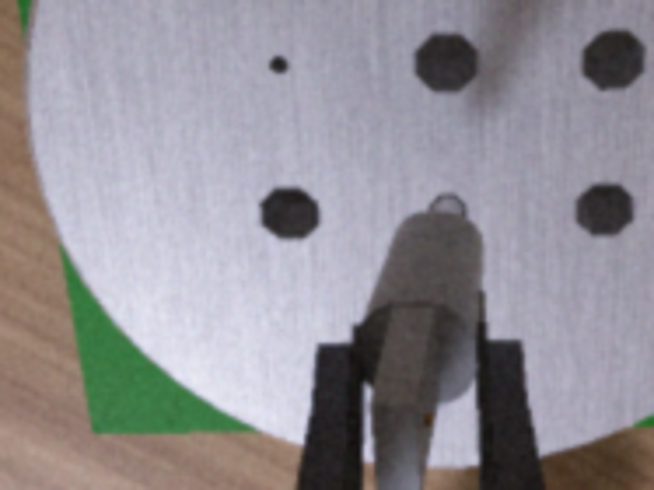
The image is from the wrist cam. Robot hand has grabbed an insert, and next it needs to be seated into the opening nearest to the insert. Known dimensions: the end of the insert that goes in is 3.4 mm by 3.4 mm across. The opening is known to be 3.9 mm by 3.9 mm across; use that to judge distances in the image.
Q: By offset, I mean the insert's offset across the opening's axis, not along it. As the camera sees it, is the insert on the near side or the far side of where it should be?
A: the near side

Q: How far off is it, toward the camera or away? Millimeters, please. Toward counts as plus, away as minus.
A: +3.6 mm

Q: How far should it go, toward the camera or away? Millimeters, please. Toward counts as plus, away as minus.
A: -3.6 mm

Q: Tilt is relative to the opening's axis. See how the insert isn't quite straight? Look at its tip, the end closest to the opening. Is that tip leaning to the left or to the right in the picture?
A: Right

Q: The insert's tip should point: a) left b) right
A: a

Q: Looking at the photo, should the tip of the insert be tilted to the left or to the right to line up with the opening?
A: To the left.
